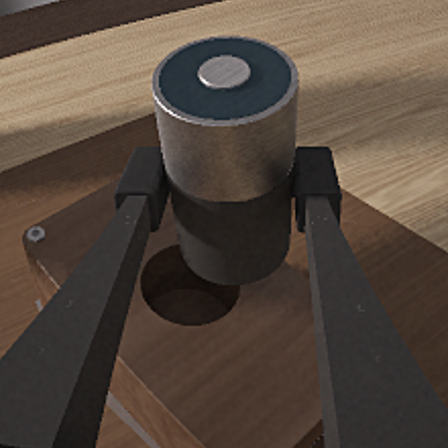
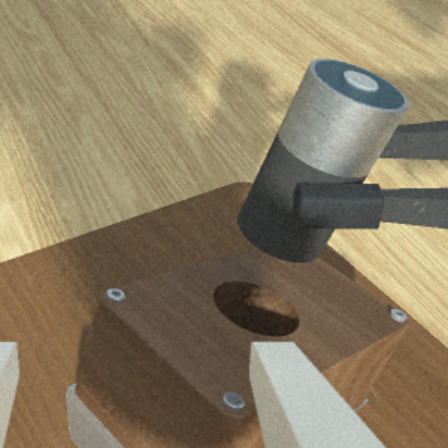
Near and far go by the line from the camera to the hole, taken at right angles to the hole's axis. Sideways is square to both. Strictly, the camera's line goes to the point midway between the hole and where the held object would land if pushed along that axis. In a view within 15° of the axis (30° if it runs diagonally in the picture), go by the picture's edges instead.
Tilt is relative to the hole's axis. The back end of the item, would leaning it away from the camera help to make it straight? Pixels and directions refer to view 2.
Yes
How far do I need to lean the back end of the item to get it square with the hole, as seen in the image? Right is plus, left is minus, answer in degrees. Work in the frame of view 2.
-5°
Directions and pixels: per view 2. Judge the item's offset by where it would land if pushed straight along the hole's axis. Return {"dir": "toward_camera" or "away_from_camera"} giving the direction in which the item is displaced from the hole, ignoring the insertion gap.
{"dir": "away_from_camera"}
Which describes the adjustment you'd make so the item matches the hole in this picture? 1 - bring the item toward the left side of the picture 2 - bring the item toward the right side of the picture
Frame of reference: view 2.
2
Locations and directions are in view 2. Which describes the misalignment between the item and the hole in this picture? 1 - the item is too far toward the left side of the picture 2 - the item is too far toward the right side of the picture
1
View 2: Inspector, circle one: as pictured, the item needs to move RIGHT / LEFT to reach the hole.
Right
